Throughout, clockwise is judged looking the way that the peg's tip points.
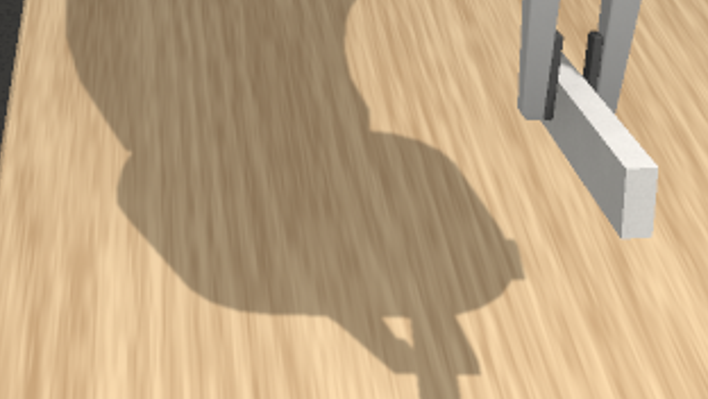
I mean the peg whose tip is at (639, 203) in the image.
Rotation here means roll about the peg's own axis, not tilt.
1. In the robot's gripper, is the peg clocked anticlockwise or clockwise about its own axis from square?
Clockwise
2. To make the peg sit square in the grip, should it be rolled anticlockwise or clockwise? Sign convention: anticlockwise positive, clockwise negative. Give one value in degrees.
5
